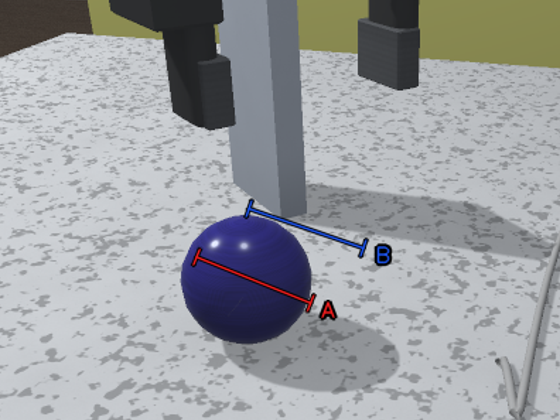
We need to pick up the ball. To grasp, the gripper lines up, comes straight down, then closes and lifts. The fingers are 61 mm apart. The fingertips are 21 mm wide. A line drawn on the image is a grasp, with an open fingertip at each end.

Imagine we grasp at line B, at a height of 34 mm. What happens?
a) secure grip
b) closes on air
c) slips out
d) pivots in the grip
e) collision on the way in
c
